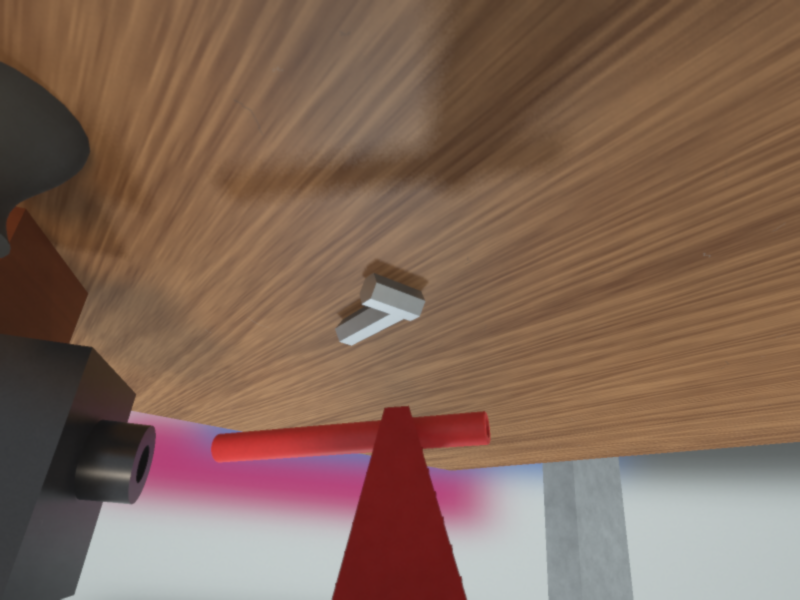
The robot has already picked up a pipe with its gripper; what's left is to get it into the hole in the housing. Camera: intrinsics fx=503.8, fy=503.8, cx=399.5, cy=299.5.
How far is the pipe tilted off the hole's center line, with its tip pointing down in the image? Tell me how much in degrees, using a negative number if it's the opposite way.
8
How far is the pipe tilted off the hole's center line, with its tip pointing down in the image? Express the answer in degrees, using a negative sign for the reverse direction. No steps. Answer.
8
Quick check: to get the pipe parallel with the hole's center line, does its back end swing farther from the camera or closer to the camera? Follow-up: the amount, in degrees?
farther, 32 deg
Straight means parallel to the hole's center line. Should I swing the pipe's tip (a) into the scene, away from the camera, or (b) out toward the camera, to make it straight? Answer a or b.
b
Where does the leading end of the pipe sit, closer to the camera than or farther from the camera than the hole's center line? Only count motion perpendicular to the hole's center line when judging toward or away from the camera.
closer
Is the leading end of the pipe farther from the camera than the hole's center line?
no
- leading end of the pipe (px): [220, 447]
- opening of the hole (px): [142, 463]
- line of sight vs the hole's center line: 78 deg
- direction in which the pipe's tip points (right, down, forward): [-0.95, 0.15, 0.28]
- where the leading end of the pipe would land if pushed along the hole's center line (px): [143, 439]
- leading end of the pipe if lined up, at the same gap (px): [217, 471]
